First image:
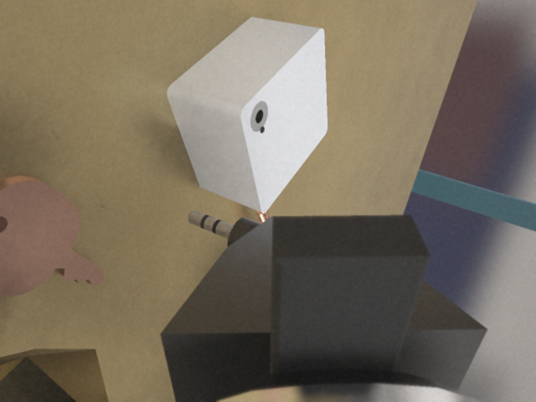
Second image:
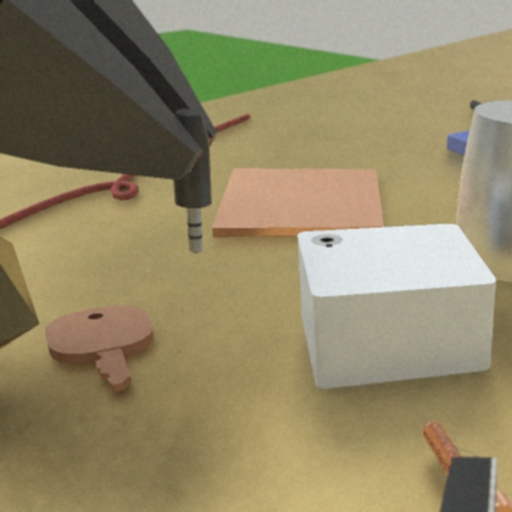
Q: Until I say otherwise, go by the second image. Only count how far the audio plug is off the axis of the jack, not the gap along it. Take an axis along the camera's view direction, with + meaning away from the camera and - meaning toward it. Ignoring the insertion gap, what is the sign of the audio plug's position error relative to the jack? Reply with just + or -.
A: -
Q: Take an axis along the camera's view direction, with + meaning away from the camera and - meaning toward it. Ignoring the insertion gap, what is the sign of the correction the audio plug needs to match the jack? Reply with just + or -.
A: +
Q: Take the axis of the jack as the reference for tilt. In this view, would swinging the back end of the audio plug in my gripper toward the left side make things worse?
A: No
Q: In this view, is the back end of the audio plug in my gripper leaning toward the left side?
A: No
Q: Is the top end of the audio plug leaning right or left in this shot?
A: Right.
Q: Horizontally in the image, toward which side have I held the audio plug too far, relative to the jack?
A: The left.
